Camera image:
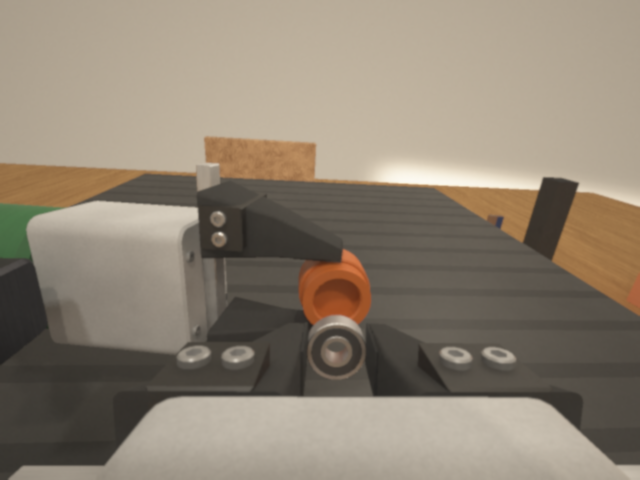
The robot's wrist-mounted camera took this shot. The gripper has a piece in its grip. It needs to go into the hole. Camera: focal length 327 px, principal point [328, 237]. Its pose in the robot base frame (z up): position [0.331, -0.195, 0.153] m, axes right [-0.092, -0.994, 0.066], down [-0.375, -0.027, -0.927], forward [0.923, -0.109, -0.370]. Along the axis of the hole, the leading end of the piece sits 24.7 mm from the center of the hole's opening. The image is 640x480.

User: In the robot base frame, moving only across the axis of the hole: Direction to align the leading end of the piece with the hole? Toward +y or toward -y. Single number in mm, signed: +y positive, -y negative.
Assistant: -3.4
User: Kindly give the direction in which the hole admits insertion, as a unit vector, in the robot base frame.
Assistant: [1.00, 0.00, -0.08]
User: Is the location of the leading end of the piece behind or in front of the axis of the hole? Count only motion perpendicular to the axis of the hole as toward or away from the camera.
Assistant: behind
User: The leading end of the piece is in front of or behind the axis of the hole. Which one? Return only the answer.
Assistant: behind
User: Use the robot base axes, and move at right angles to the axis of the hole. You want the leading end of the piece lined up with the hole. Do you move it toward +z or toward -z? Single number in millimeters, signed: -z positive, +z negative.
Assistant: -2.3
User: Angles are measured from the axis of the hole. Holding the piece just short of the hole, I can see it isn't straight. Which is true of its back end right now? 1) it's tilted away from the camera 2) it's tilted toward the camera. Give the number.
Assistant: 2
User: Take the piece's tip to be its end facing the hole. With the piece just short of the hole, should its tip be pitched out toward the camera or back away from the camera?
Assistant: Out toward the camera
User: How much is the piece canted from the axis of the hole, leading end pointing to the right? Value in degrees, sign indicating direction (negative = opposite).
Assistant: 3
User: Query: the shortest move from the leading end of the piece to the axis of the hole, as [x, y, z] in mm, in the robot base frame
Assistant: [0.2, -3.4, 2.3]
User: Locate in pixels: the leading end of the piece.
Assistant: [335, 342]
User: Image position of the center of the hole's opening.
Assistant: [337, 301]
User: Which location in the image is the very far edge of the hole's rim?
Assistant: [341, 322]
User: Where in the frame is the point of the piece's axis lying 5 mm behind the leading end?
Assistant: [336, 348]
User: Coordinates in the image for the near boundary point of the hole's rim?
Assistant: [332, 280]
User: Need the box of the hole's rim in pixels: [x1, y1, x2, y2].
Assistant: [313, 280, 360, 322]
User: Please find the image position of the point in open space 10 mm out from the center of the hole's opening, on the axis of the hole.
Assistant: [340, 314]
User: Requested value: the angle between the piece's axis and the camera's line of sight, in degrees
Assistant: 25 degrees
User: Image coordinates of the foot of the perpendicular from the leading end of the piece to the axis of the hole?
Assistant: [346, 336]
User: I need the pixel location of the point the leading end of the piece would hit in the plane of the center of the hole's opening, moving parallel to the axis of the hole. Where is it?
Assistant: [328, 306]
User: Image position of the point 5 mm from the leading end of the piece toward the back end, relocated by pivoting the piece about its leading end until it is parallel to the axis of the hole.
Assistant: [337, 351]
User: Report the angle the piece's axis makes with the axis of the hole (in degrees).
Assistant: 11 degrees
